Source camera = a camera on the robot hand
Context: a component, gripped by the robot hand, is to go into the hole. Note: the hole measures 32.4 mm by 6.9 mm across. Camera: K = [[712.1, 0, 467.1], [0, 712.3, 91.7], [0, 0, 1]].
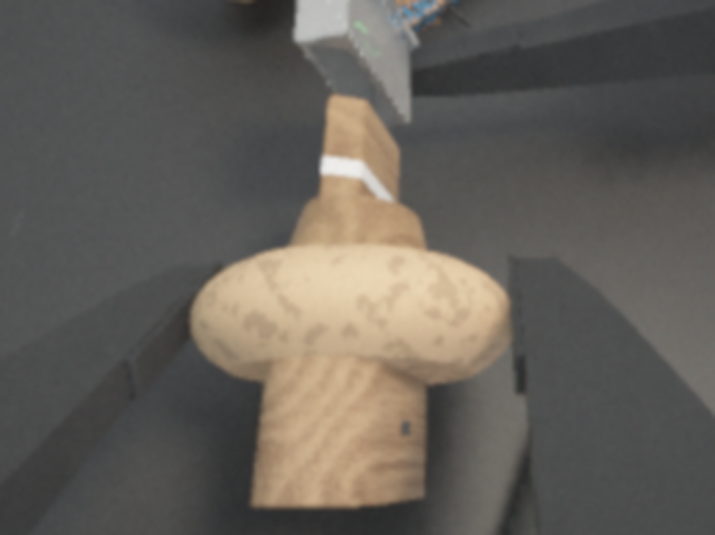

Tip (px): (369, 127)
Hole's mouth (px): (357, 87)
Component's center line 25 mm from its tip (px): (362, 247)
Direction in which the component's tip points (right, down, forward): [-0.01, -0.88, 0.47]
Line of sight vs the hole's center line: 57 degrees
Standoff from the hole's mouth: 5 mm
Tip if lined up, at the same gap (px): (356, 110)
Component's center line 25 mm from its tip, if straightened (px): (366, 244)
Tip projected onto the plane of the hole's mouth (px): (370, 105)
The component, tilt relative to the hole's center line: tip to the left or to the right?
Right
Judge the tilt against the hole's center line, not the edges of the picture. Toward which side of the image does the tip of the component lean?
Right
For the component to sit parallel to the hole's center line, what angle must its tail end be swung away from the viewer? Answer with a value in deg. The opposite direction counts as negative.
-4
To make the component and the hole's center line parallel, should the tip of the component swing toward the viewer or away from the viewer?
Away
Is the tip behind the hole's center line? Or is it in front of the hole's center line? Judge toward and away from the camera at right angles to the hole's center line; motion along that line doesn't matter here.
Behind
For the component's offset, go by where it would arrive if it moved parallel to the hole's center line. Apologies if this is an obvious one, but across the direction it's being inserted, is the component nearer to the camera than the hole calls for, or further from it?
further
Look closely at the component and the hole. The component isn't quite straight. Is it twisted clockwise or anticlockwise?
clockwise
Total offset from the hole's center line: 7 mm
